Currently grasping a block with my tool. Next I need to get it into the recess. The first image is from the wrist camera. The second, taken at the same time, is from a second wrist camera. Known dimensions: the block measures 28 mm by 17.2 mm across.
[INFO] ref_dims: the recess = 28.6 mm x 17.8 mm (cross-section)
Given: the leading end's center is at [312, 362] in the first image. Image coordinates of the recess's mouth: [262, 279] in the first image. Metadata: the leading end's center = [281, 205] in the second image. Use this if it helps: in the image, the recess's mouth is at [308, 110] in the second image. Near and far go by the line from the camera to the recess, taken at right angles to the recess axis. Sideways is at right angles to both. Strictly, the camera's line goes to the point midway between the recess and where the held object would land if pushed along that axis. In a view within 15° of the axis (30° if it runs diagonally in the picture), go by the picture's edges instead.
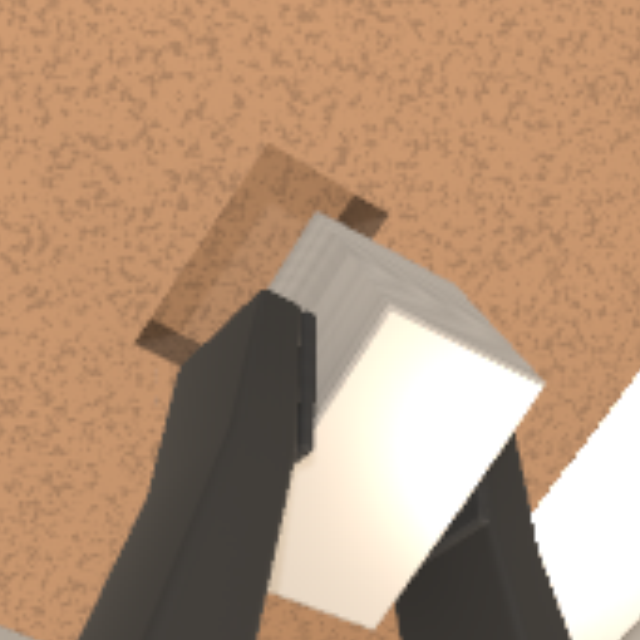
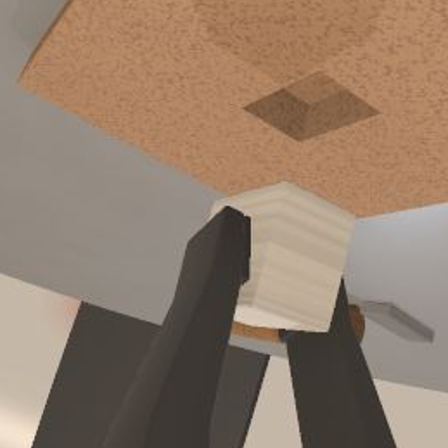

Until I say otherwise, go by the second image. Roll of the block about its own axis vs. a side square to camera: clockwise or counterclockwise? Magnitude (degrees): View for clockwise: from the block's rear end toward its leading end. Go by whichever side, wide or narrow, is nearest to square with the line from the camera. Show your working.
Across its leading end, its midline runs from [247, 190] to [313, 220]
Square to the camera, that would run from [241, 195] to [321, 216]
So it's rolled about 30° clockwise
Answer: Clockwise, 30 degrees
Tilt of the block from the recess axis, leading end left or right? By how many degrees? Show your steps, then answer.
Leading end at [281, 205]
20 mm back along its center line: [256, 298]
If it were straight, that would be at [255, 297]
The difference has a component of 1.3 px right
At about 5.06 px/mm, that's 1.3 / 5.06 = 0.3 mm
Its rear end leans asin(0.3 / 20) = 1° that way, so its leading end points left
Answer: Left, 1 degree
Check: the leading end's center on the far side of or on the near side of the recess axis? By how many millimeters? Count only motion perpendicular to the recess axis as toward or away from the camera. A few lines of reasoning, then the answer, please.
The second image: leading end at [281, 205], recess at [308, 110]
The first image: leading end at [312, 362], recess at [262, 279]
Let g be the gap along the axis, d the offset away from the second image's camera, and s the offset to the right in the second image
s ≈ 0.0 mm
In the second image it looks 20.5 mm out along the axis: 0.87 g + 0.49 d = 20.5
In the first image it looks 9.9 mm out along the axis: 0.46 g - 0.78 d - 0.41 s = 9.9
Solving: g = 23.1 mm, d = 0.9 mm
Answer: Far side, 0.9 mm
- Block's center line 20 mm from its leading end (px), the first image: [369, 458]
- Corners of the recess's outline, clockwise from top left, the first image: [268, 142], [389, 214], [256, 404], [133, 343]
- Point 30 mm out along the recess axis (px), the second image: [272, 236]
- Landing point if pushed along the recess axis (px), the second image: [307, 112]
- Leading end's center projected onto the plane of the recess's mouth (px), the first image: [262, 271]
